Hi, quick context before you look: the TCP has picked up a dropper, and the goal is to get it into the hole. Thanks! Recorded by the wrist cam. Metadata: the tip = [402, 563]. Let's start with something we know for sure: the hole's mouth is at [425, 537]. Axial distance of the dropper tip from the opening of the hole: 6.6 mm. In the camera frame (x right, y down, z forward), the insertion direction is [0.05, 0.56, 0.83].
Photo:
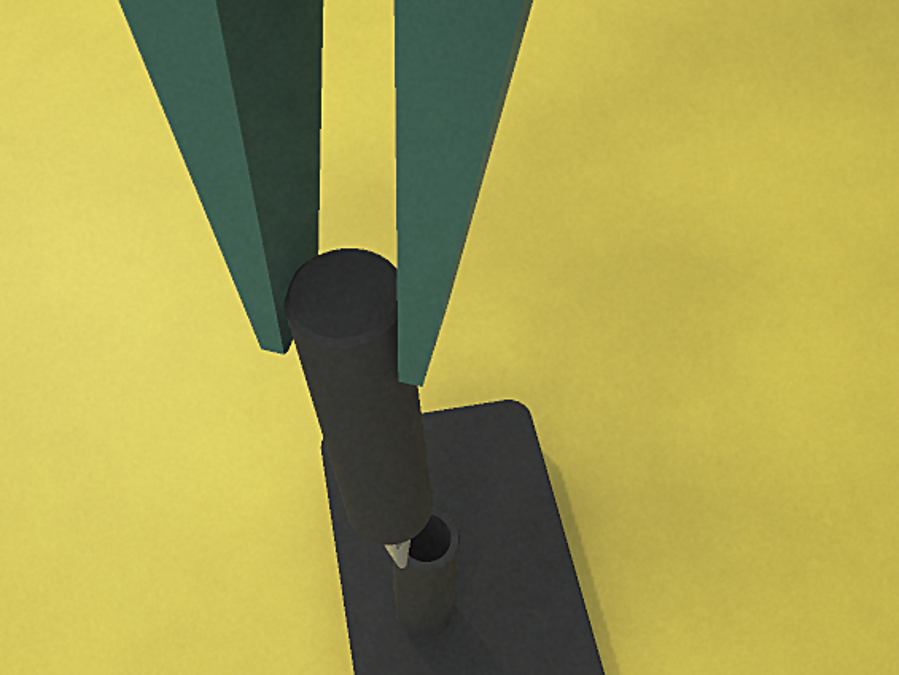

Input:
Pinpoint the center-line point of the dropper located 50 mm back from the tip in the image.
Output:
[381, 470]
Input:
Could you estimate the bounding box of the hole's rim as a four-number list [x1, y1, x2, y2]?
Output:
[400, 513, 451, 562]
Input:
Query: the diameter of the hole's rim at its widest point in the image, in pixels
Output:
51 px
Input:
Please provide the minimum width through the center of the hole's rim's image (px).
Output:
48 px
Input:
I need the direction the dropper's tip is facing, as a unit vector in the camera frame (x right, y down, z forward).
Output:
[0.12, 0.58, 0.81]
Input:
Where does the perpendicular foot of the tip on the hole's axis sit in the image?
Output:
[426, 527]
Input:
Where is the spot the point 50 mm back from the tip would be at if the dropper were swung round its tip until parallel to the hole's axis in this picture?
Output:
[399, 474]
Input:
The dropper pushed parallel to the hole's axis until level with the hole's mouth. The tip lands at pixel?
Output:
[402, 573]
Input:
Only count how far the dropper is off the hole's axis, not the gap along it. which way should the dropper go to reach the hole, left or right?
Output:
right
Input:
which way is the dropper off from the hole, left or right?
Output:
left
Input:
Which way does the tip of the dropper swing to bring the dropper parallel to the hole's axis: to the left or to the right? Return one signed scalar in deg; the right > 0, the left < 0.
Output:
-4
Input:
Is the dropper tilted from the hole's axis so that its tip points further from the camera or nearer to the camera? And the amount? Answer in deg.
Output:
Nearer, 1 deg
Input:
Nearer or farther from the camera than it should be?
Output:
nearer
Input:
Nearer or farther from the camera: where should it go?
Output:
farther
